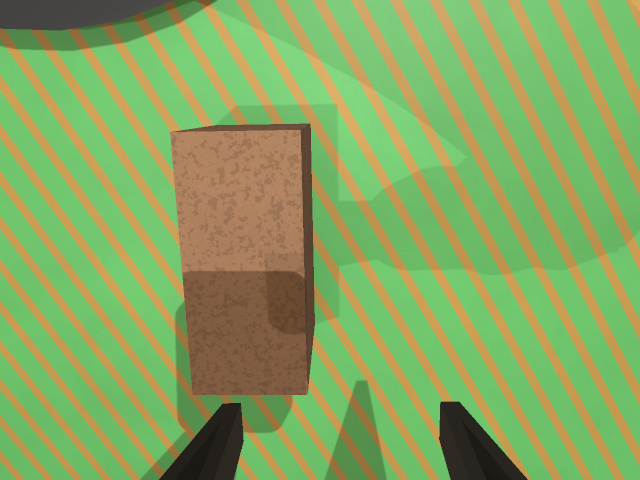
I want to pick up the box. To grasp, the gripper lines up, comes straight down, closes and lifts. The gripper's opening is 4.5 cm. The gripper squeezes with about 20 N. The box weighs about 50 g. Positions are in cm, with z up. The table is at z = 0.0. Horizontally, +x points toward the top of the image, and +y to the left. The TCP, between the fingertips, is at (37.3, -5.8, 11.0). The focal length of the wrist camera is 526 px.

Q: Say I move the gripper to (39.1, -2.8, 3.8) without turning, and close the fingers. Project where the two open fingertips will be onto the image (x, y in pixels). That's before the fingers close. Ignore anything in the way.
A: (191, 259) and (317, 257)

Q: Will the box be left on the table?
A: No

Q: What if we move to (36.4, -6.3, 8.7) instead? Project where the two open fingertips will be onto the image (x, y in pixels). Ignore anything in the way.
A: (275, 403) and (438, 402)

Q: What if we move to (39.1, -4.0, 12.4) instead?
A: (137, 383) and (366, 381)

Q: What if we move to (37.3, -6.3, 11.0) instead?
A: (262, 422) and (460, 421)

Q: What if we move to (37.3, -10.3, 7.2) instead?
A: (414, 349) and (567, 347)

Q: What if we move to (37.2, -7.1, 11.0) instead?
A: (298, 427) and (496, 426)

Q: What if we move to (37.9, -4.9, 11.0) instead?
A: (201, 401) and (399, 399)
